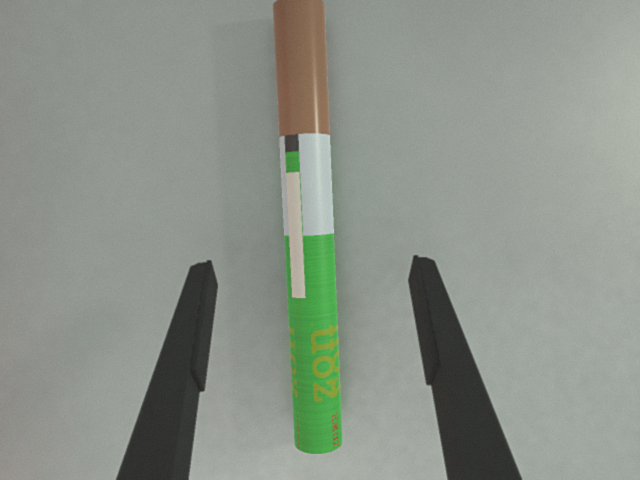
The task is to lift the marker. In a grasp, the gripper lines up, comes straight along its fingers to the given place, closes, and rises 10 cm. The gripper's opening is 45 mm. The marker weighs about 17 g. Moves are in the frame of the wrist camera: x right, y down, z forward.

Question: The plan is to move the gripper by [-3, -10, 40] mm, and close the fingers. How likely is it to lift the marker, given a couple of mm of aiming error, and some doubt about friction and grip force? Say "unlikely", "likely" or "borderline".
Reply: likely
